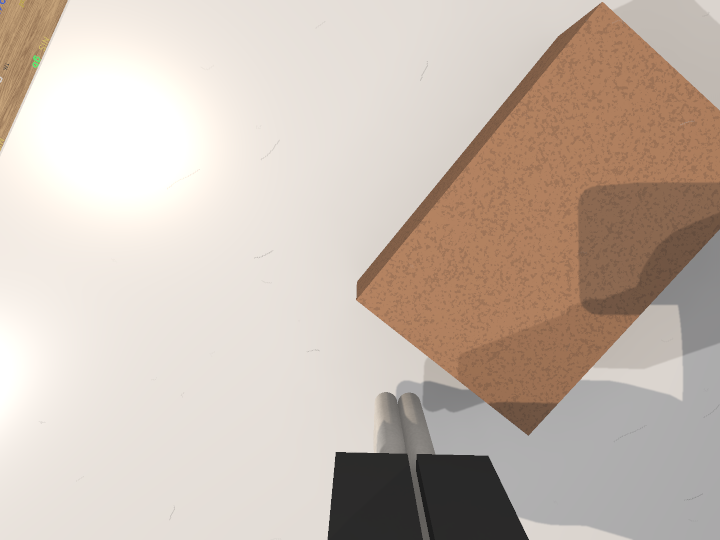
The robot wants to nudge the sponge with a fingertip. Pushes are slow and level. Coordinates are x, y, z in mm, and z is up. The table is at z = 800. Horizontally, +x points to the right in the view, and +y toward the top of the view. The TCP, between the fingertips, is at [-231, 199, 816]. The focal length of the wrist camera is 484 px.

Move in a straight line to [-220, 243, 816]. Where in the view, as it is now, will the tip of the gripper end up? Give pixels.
[431, 296]

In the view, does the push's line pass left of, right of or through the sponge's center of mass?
Left of it

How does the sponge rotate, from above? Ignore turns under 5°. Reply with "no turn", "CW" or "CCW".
CW
